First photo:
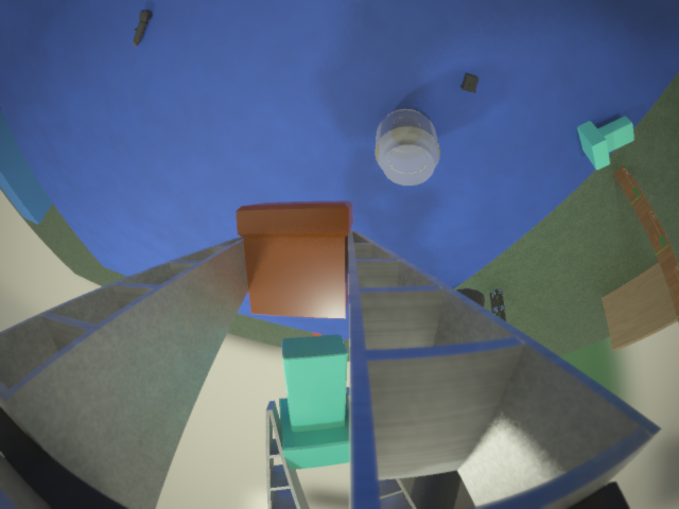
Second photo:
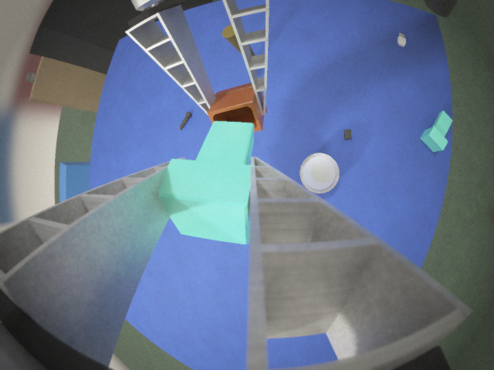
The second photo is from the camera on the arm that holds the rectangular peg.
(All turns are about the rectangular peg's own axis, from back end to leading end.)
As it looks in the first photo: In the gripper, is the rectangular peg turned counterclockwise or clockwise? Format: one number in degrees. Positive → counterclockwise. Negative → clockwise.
-0.1
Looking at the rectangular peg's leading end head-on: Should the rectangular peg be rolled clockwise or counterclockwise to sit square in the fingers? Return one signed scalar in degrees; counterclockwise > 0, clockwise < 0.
0.1
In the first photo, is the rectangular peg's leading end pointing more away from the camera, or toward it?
Toward
